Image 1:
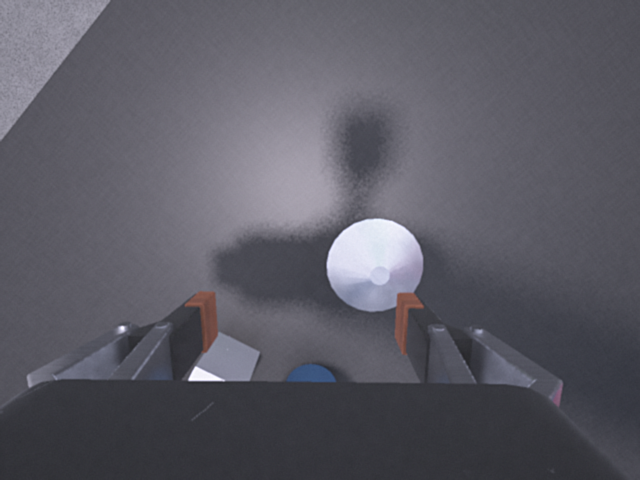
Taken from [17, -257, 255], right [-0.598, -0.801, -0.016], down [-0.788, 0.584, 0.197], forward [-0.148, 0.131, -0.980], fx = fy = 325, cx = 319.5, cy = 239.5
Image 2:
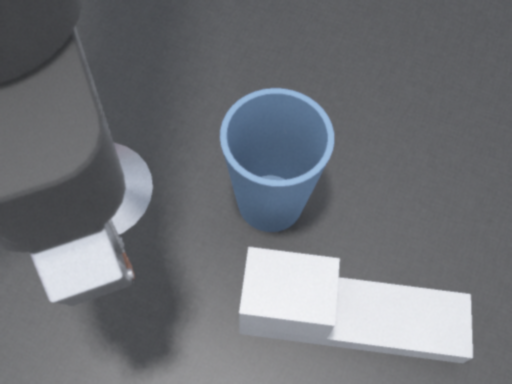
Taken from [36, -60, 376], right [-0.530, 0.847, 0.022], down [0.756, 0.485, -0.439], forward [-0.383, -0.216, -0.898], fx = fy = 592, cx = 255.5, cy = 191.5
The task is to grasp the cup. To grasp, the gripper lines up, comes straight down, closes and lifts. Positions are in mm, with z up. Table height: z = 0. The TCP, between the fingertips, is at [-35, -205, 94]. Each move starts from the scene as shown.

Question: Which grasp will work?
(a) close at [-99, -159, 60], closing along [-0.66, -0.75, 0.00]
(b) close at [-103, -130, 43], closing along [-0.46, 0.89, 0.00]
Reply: (b)
